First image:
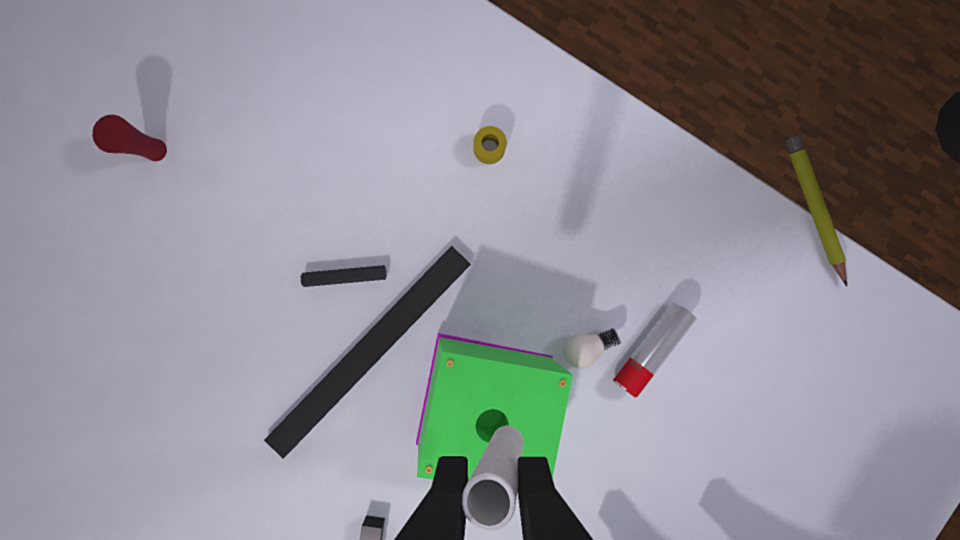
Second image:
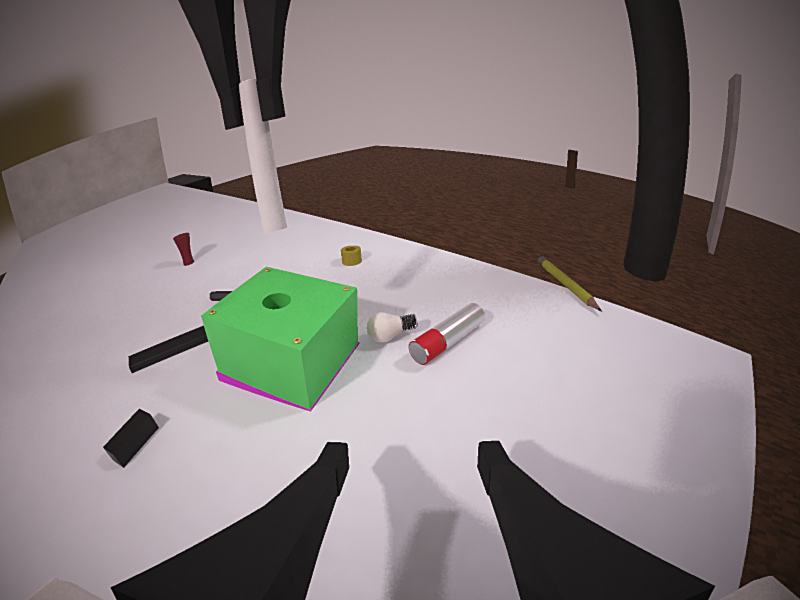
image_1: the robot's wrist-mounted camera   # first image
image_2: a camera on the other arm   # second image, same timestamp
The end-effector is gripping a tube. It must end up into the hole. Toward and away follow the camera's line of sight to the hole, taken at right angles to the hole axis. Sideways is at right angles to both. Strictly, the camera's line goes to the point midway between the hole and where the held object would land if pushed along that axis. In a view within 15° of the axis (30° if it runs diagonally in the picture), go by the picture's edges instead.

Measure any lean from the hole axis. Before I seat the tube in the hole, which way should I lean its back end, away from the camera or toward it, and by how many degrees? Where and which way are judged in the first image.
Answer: Away from the camera, by 16.4 degrees.
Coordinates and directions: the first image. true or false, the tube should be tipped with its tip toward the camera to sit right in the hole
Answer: true
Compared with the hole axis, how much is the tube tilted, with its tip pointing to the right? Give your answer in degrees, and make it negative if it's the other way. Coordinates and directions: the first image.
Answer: 7.5
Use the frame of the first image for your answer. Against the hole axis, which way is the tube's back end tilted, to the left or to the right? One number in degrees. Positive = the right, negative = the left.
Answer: -7.5
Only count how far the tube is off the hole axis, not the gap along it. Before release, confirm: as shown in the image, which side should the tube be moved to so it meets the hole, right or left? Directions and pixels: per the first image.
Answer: Left
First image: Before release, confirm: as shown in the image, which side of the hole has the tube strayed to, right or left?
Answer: Right
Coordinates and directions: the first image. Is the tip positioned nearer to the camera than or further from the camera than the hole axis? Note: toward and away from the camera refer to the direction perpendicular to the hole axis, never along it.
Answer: nearer
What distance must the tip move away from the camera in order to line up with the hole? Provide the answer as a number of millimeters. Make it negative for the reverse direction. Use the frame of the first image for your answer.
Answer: 8
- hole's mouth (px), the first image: [492, 425]
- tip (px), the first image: [507, 442]
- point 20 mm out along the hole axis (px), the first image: [497, 439]
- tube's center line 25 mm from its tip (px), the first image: [504, 452]
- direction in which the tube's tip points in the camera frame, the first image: [0.13, 0.19, 0.97]
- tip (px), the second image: [275, 229]
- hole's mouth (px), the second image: [276, 300]
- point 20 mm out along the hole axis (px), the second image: [272, 273]
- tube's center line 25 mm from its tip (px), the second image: [267, 189]
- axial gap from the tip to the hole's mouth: 45 mm
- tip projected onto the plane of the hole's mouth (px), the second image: [282, 294]
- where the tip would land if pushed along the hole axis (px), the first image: [493, 410]
